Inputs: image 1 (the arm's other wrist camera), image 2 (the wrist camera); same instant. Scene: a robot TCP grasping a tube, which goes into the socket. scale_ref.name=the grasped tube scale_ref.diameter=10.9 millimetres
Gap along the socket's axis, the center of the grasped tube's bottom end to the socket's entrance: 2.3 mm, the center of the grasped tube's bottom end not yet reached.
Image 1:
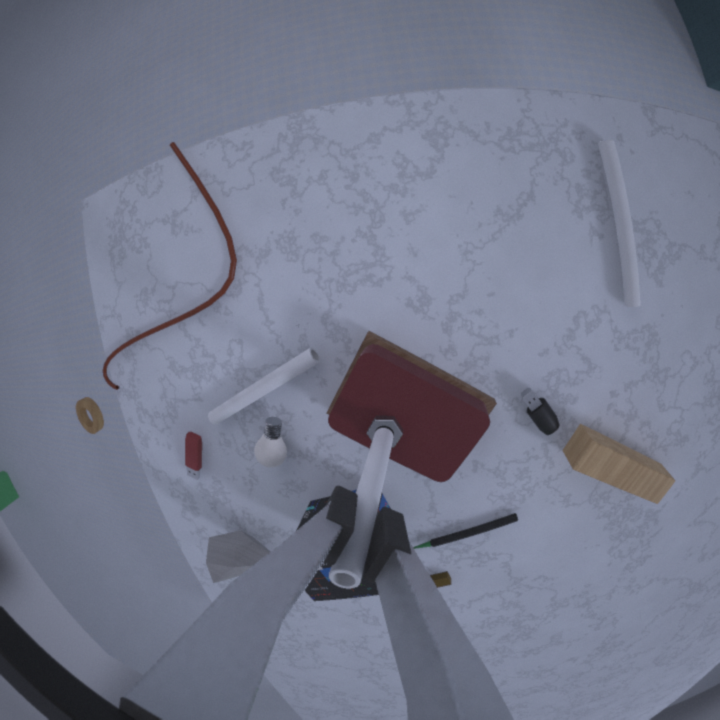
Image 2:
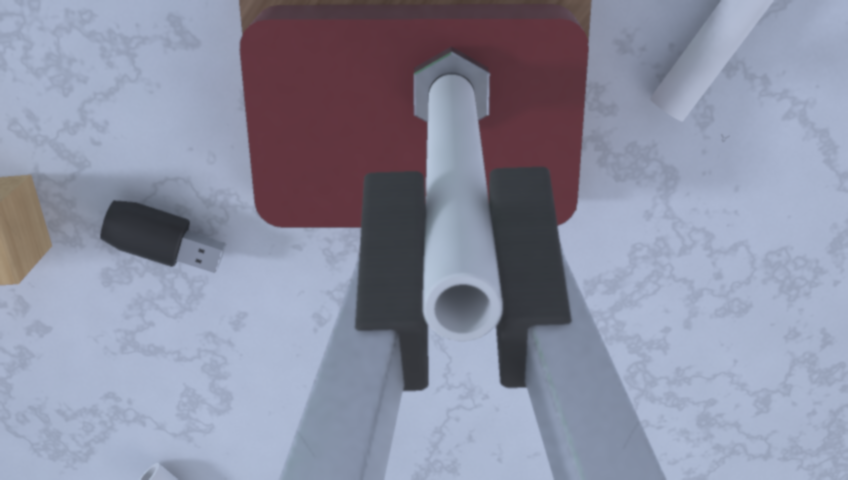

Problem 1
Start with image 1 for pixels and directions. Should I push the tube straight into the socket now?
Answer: Yes. It's lined up and straight, so push it straight in.
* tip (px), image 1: [383, 436]
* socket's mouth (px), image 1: [384, 434]
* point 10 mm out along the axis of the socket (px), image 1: [382, 443]
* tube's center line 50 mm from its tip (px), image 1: [369, 490]
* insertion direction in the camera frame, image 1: [0.19, -0.30, 0.94]
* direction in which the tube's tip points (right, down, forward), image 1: [0.19, -0.30, 0.94]
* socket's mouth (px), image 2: [451, 95]
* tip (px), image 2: [451, 97]
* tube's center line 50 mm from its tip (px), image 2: [455, 172]
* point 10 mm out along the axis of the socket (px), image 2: [452, 107]
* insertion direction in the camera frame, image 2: [0.01, -0.43, 0.90]
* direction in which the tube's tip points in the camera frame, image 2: [0.01, -0.43, 0.90]
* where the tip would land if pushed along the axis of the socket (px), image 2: [451, 94]
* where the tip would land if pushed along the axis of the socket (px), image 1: [384, 434]
